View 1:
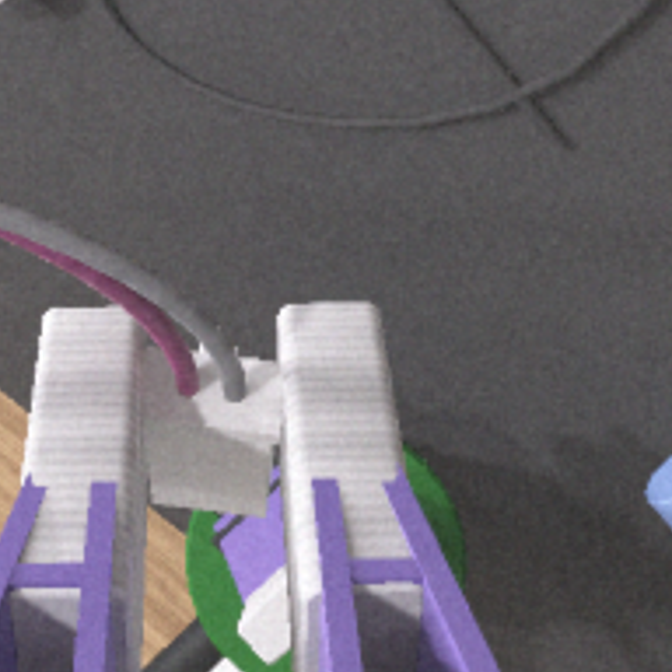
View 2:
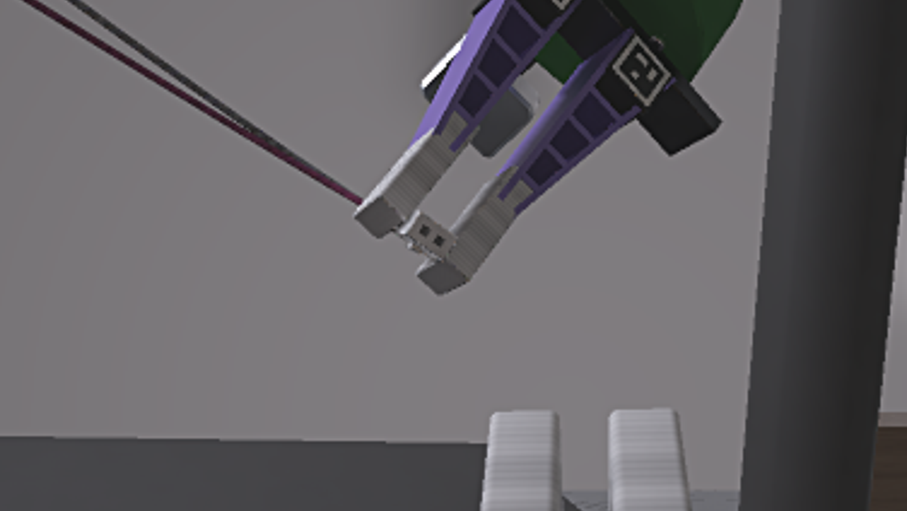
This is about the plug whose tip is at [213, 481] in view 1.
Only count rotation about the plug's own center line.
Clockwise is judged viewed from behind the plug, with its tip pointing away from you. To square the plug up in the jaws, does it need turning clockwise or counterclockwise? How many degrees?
Counterclockwise, 9 deg
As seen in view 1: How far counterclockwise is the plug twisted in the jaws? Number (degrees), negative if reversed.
-9
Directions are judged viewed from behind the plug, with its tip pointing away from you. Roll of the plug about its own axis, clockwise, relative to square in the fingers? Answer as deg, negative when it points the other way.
9
